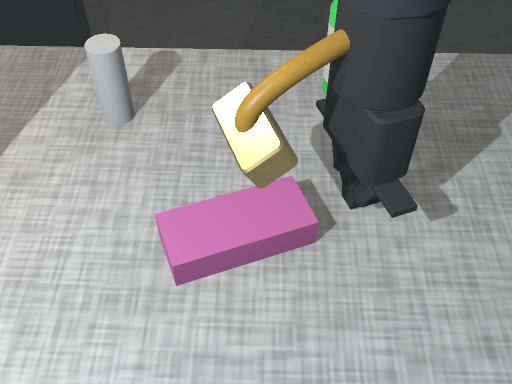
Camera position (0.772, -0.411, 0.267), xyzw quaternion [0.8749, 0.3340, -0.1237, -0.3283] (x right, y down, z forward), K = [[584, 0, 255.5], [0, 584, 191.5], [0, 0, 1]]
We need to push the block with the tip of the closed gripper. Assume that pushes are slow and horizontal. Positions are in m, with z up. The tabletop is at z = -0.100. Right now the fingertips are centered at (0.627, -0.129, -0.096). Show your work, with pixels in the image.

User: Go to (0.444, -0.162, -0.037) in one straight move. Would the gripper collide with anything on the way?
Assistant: Path of the gripper's tip: (352, 200) to (161, 67)
Height above the table: 0.004 m to 0.063 m
Nothing is in the way.
Answer: No
